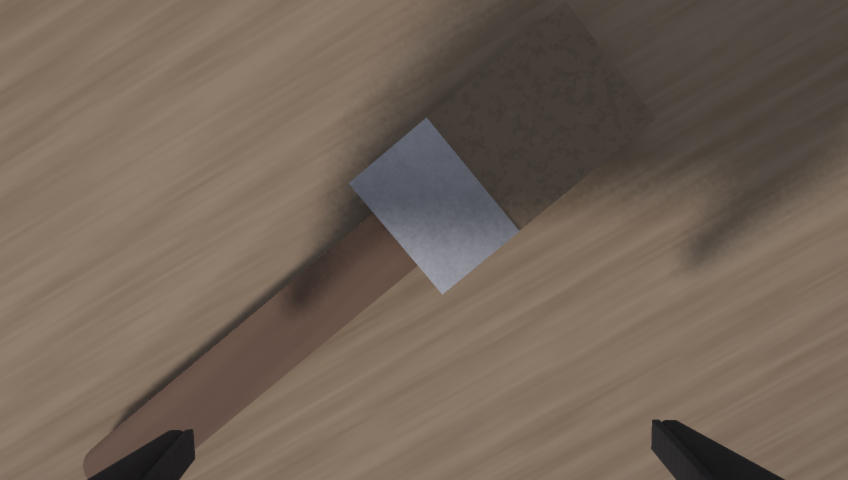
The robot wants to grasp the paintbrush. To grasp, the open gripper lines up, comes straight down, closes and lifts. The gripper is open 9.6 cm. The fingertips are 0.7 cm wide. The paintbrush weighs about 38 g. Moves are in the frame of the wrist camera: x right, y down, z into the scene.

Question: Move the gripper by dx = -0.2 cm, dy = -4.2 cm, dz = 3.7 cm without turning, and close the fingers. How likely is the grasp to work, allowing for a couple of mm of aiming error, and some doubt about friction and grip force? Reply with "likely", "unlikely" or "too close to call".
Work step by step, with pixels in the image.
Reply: Open fingertips: [239, 244] and [595, 237]
Their height above the table: 0.7 cm
Way in: clear.
The fingers overlap it by 0.6 cm from their tips.
Width at the pads: 5.1 cm
Once gripped, the pads press on it about 25° from head-on.
Weight: about 38 g
Center of mass: [387, 244], 0.8 cm horizontally from the middle of where it's gripped
The pads can hold that.
Answer: likely

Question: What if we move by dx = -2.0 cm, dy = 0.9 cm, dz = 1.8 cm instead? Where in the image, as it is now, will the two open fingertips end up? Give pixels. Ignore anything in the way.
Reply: [139, 457] and [541, 448]
